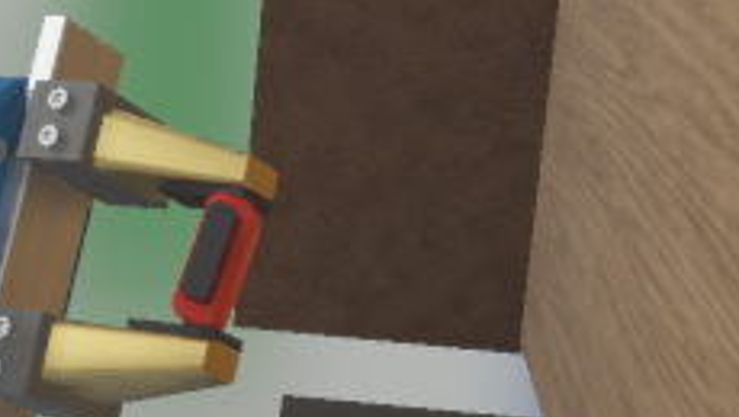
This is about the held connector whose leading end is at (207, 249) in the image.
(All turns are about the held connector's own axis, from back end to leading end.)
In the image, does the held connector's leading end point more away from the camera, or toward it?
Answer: Toward
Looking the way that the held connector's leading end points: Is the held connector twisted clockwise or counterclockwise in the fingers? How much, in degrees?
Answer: Counterclockwise, 7 degrees
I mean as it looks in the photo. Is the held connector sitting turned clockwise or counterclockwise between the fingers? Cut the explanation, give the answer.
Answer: Clockwise
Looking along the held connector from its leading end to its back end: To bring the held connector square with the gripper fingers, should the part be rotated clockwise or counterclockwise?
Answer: Counterclockwise
